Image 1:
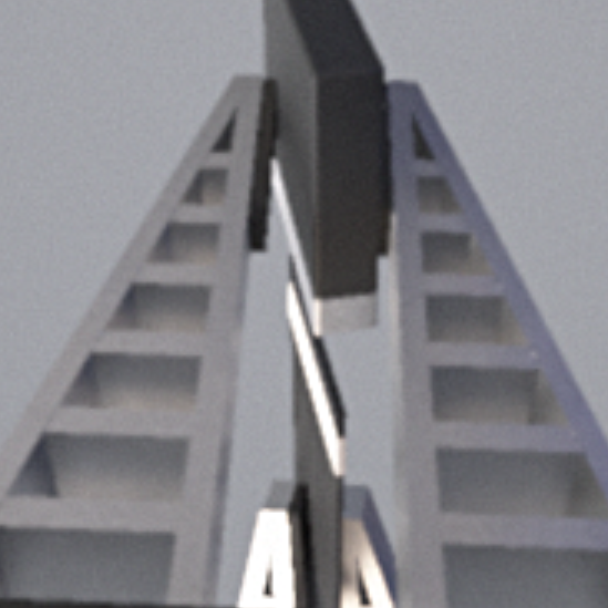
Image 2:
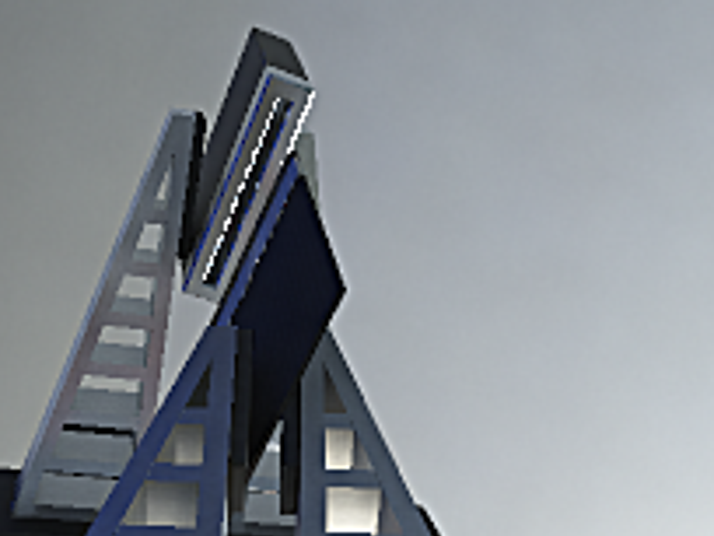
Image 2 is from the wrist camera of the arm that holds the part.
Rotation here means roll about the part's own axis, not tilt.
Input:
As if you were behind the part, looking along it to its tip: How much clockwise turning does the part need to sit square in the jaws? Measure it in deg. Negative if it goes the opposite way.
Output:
-22.2
